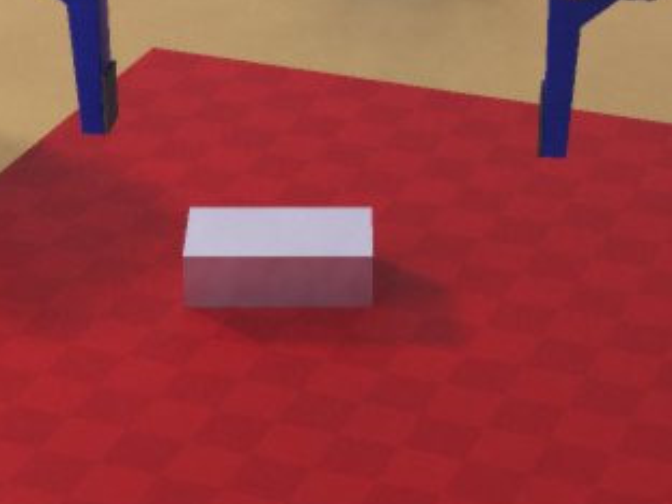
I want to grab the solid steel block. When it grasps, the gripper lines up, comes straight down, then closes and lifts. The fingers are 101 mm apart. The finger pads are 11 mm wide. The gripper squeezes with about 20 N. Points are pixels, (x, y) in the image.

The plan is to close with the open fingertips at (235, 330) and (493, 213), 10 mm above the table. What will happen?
A finger catches its edge, and pushes it aside.
